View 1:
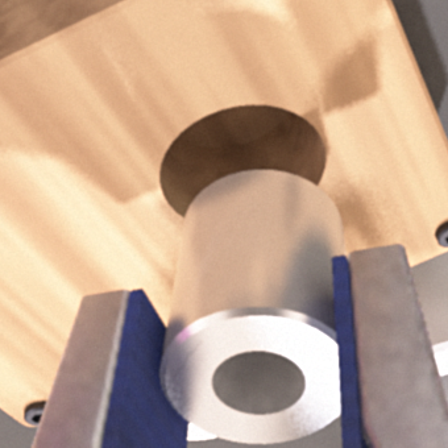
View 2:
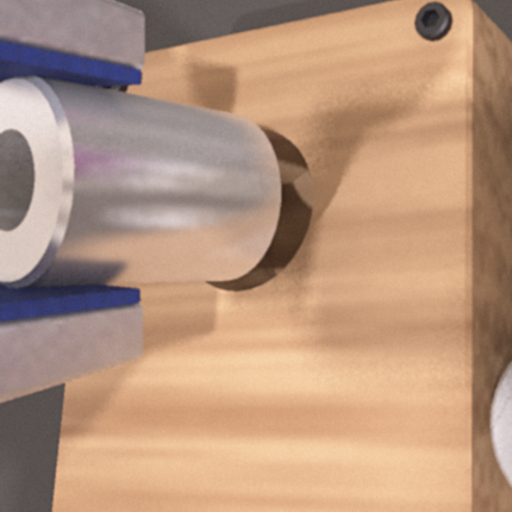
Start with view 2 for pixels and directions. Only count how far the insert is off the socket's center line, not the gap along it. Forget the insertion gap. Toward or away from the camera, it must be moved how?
Away from the camera
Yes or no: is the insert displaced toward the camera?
Yes
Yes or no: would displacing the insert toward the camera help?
No
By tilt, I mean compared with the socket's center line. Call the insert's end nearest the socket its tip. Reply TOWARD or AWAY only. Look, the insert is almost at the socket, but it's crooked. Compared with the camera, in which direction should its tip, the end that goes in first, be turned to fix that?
AWAY
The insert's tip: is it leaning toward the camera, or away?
toward
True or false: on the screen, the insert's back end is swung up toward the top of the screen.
False
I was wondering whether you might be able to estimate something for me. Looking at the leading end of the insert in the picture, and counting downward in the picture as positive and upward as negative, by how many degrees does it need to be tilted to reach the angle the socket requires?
+10.3°
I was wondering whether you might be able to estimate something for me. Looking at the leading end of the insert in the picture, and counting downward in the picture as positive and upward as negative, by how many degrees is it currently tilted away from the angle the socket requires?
-10.3°
